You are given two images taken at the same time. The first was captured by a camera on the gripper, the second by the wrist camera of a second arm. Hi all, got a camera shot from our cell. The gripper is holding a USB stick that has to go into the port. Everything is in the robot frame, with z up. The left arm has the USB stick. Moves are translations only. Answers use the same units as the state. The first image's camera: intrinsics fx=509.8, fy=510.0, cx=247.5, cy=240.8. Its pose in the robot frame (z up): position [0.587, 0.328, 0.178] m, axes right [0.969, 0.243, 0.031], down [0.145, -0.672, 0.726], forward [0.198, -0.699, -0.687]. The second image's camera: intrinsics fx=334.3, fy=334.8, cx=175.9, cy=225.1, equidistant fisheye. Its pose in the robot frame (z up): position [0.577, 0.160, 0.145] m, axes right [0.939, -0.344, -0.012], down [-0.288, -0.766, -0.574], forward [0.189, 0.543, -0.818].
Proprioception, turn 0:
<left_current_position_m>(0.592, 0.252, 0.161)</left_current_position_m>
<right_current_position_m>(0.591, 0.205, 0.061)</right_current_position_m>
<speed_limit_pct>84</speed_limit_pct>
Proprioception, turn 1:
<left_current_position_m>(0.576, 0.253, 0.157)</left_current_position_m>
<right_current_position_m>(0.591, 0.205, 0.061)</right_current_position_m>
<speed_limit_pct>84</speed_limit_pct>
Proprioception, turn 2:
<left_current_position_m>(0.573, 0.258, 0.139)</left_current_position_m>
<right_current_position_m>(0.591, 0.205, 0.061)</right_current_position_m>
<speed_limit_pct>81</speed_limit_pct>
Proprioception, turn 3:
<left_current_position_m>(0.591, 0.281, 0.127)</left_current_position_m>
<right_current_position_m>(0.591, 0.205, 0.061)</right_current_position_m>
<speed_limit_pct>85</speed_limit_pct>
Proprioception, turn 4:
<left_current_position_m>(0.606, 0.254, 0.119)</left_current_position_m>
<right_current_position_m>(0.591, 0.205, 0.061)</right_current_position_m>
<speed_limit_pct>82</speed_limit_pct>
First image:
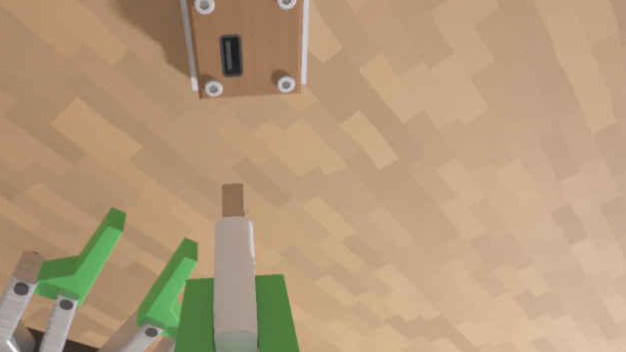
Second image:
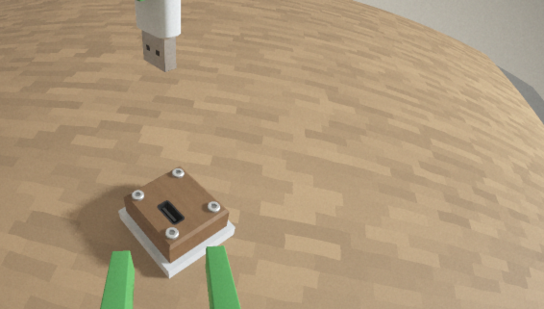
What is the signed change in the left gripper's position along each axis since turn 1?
(0.030, 0.001, -0.038)
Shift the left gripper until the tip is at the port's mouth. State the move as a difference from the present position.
(0.001, -0.003, -0.075)
